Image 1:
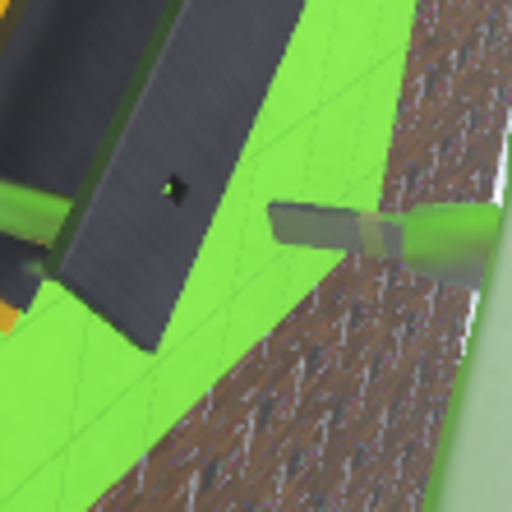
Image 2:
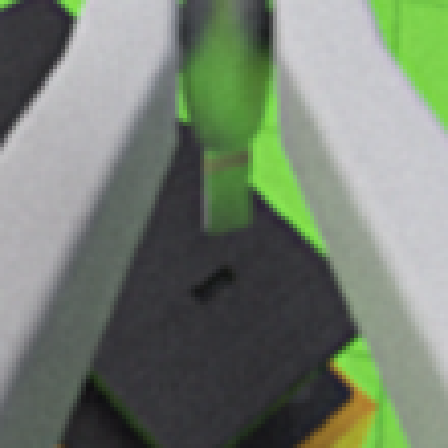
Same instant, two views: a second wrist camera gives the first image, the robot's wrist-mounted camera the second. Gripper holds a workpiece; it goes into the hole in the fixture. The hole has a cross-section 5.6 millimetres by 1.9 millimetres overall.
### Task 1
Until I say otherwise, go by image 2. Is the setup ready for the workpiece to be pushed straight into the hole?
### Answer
Not yet. Tilt the workpiece's tail end 10 degrees right and 3 degrees farther from the camera, pivoting on its tip. Roll it 28 degrees counterclockwise, as seen from its tail end. Shift the workpiece 1.2 mm farther from the camera. Then guide it straight in.
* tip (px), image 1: [271, 220]
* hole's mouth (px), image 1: [177, 190]
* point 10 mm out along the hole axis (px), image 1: [266, 218]
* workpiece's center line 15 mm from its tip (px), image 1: [412, 238]
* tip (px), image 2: [227, 226]
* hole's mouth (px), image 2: [214, 284]
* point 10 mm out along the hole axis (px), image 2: [231, 225]
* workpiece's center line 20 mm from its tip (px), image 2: [226, 97]
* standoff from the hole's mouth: 11.0 mm
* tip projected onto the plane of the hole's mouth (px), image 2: [209, 292]
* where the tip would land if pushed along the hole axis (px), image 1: [172, 190]
